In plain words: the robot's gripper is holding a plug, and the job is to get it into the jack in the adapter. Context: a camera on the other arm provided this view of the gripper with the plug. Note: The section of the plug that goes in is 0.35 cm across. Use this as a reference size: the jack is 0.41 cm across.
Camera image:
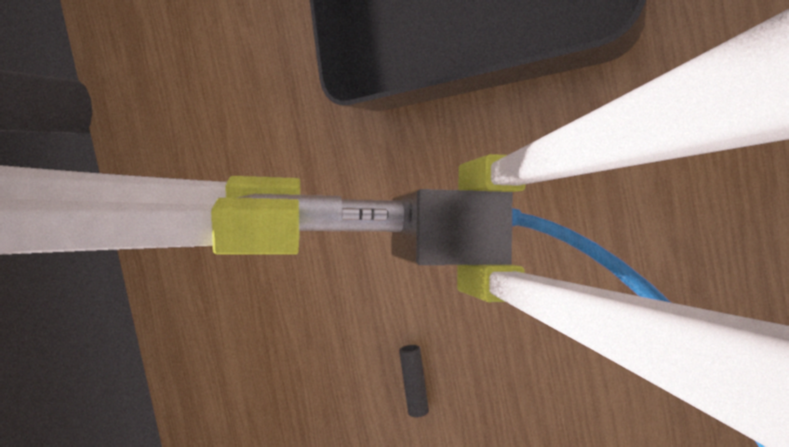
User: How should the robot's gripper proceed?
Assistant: It's lined up and straight, so guide it straight in.
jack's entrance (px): (410, 215)
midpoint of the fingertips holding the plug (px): (299, 212)
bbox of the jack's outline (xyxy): [409, 208, 412, 221]
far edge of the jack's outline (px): (409, 215)
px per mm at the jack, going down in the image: 3.3
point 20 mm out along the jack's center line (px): (344, 213)
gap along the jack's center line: 7.0 mm
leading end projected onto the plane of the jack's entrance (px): (410, 214)
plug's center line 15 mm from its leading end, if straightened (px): (336, 213)
